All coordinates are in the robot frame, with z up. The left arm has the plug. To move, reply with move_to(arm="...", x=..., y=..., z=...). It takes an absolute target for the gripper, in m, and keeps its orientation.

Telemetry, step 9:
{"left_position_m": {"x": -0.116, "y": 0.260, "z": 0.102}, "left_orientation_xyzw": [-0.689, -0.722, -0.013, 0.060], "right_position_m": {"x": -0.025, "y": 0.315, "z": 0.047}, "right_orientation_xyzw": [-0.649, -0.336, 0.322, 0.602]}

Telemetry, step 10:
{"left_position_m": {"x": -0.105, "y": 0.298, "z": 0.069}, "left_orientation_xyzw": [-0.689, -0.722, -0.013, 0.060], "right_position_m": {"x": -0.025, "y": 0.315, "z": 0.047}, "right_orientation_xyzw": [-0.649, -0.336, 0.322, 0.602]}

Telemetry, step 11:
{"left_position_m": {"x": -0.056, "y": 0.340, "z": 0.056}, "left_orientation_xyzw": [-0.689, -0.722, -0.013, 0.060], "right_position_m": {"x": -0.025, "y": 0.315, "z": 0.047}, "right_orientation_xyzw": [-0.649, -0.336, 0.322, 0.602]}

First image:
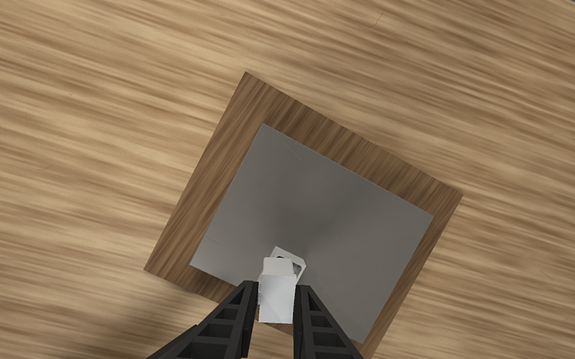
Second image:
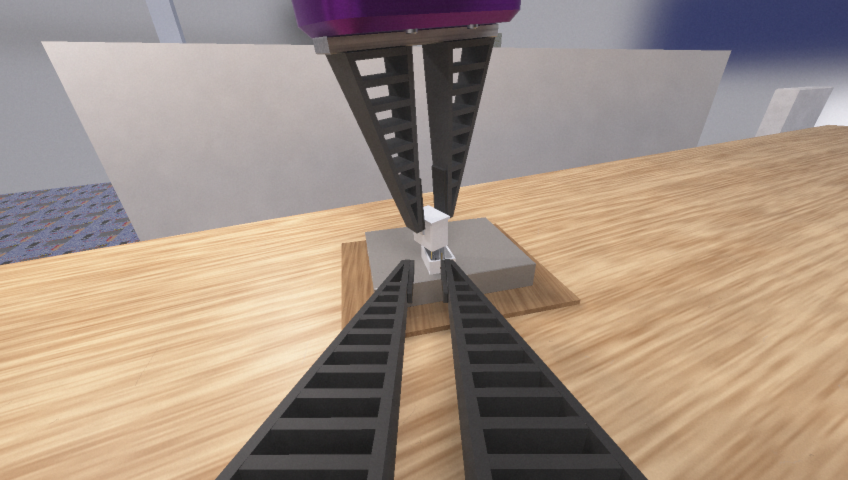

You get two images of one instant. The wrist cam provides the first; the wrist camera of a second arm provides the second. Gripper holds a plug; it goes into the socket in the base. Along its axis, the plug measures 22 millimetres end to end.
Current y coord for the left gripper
0.340
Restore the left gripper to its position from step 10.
move_to(arm="left", x=-0.105, y=0.298, z=0.069)
